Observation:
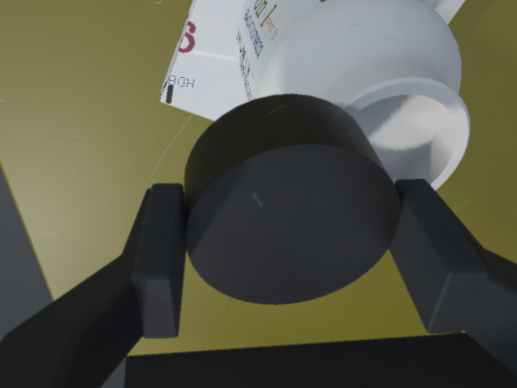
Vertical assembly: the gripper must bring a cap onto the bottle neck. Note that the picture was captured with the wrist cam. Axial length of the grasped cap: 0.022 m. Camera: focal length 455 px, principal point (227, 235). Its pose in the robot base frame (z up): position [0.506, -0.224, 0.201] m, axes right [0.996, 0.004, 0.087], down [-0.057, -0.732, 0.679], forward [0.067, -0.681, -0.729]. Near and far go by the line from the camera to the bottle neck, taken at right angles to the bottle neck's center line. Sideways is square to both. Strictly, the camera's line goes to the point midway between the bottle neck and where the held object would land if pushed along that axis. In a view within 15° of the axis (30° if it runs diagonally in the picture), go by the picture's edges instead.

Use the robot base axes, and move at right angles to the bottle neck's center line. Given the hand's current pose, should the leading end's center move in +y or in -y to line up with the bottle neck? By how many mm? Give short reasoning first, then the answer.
Move right ≈ 28.6 mm, along [0.88, 0.47, 0.00]
Move away from the camera ≈ 12.8 mm, along [0.47, -0.88, 0.00]
y: 28.6 × 0.47 + 12.8 × -0.88 = 2.2 mm
Answer: +y, 2.2 mm
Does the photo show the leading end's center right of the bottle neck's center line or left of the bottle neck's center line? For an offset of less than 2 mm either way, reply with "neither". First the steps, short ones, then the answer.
Leading end at (277, 180), bottle neck at (388, 157)
Gap along the axis ≈ 5.1 mm
Pushed straight on, it lands at (273, 169)
Its miss has a component of 109.6 px left
Scale that way ≈ 3.83 px/mm
Offset = 109.6 / 3.83 = 28.6 mm
Answer: Left
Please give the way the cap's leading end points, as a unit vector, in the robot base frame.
[0.00, 0.00, -1.00]
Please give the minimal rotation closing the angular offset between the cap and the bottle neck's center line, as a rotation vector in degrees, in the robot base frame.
[0, 0, 0]
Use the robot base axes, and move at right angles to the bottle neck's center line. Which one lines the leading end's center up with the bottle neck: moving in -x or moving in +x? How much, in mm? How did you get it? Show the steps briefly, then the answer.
Move right ≈ 28.6 mm, along [0.88, 0.47, 0.00]
Move away from the camera ≈ 12.8 mm, along [0.47, -0.88, 0.00]
x: 28.6 × 0.88 + 12.8 × 0.47 = 31.2 mm
Answer: +x, 31.2 mm
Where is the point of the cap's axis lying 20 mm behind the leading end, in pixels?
(291, 232)
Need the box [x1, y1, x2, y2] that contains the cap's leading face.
[184, 93, 369, 247]
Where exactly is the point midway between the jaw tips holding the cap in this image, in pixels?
(286, 210)
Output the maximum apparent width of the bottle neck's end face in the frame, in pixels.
168 px
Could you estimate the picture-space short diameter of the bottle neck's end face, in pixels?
119 px
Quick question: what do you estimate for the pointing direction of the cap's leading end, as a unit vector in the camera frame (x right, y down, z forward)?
[-0.09, -0.68, 0.73]
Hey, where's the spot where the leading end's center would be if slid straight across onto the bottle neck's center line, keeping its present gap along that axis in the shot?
(395, 167)
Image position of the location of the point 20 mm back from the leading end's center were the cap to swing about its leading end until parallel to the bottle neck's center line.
(291, 232)
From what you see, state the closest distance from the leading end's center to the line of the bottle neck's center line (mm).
31.3 mm
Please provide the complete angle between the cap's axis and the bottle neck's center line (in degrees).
0°
